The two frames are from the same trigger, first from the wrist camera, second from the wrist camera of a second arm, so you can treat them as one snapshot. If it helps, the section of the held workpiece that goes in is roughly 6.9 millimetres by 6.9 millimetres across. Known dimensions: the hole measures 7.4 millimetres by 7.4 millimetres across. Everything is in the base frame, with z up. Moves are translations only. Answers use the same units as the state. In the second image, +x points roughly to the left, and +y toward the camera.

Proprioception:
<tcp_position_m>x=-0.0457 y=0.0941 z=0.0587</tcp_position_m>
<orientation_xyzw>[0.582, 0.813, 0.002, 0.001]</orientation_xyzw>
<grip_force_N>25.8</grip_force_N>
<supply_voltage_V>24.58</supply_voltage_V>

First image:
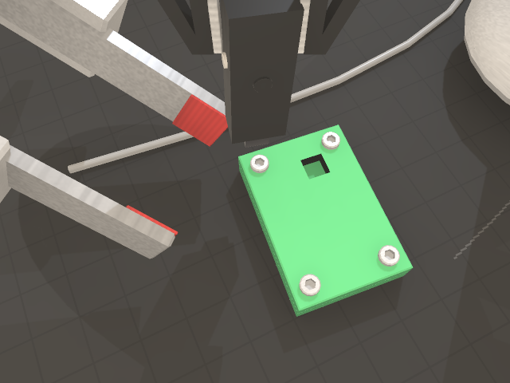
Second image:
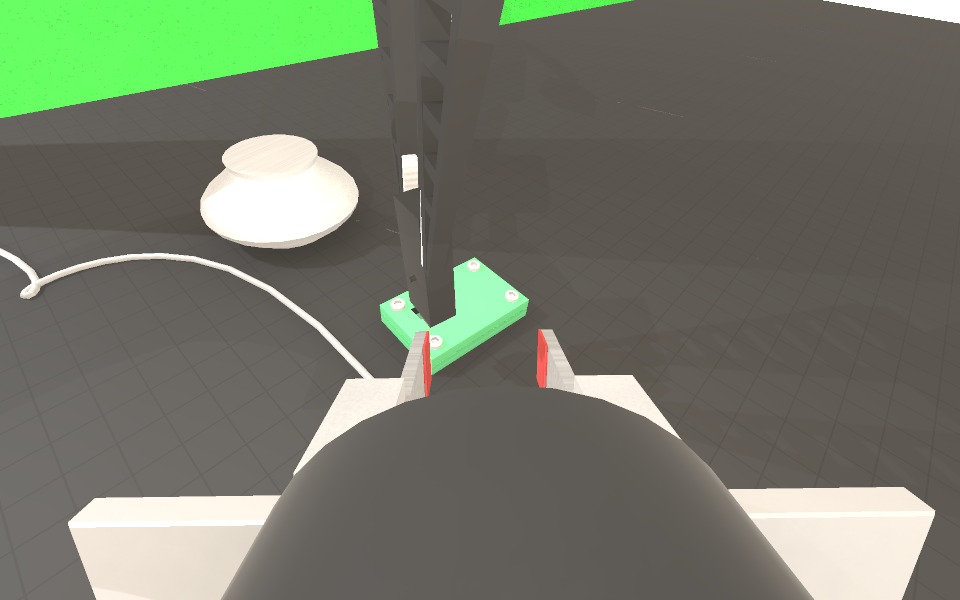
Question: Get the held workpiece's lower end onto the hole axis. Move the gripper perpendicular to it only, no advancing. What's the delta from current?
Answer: x=0.0049 y=-0.0190 z=0.0000

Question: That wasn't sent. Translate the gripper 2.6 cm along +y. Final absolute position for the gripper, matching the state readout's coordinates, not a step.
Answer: x=-0.0457 y=0.1201 z=0.0587
